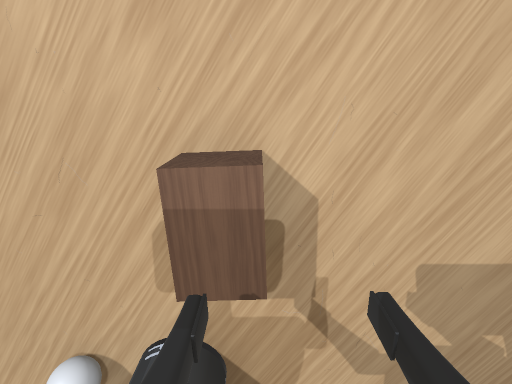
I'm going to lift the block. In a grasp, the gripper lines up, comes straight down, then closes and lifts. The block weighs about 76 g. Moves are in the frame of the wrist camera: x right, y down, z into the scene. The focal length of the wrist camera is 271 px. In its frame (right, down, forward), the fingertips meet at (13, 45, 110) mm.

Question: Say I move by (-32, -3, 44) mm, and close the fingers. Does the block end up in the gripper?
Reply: Yes
